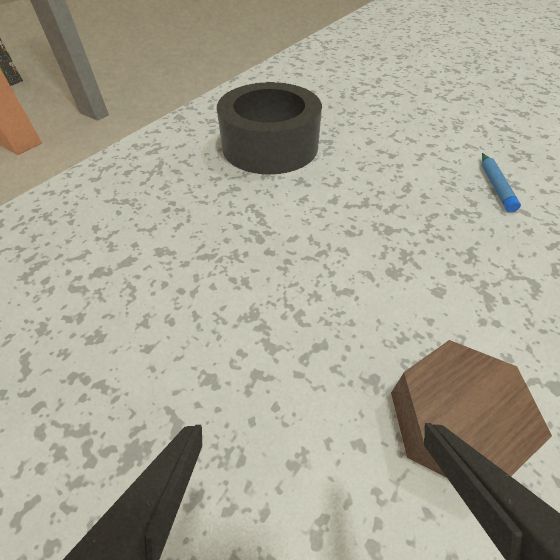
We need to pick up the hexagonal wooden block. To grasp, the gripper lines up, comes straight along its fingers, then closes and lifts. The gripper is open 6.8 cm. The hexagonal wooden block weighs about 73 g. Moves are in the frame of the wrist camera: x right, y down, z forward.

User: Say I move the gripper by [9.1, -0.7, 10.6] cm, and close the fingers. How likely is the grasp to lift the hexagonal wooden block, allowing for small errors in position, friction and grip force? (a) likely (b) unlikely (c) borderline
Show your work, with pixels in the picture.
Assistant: Open fingertips: [390, 346] and [502, 346]
Their height above the table: 3.2 cm
Way in: clear.
The fingers overlap it by 0.4 cm from their tips.
They meet a corner or a slope.
That's too steep for friction to hold.
Answer: b

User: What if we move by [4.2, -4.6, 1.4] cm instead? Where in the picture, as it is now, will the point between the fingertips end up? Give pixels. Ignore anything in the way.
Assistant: [429, 282]

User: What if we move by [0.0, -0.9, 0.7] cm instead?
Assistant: [311, 396]
